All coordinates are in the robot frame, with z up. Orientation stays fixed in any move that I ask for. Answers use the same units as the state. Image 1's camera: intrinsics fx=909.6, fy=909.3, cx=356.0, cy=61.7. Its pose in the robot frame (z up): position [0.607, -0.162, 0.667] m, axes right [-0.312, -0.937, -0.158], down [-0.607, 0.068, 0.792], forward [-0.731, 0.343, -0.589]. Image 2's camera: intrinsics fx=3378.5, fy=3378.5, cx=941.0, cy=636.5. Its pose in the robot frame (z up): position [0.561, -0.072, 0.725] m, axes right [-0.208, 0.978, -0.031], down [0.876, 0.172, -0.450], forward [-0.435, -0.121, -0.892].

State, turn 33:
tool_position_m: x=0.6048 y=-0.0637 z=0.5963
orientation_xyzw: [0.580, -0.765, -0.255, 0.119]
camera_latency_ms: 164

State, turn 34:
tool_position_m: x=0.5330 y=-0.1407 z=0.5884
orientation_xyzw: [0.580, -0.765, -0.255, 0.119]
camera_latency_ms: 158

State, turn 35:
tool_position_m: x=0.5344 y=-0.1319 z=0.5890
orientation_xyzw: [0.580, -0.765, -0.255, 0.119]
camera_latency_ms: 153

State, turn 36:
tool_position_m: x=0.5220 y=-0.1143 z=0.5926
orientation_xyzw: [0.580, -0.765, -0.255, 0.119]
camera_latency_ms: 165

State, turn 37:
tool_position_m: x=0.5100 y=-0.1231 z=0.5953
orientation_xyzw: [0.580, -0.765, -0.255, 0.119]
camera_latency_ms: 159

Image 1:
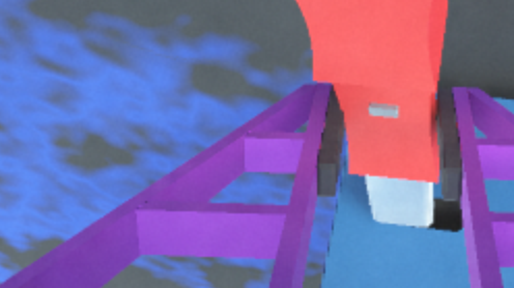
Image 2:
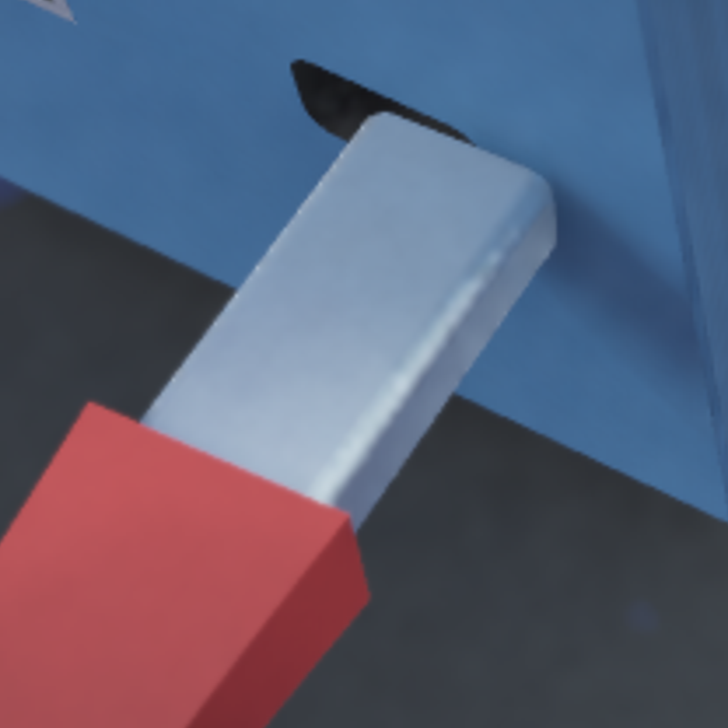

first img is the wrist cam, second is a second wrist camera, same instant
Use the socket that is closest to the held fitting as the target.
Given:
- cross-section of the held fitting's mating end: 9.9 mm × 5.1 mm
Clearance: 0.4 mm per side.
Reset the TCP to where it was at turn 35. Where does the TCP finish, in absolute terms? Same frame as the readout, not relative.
x=0.5344 y=-0.1319 z=0.5890
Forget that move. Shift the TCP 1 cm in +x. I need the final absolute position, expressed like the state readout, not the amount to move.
x=0.5200 y=-0.1231 z=0.5953
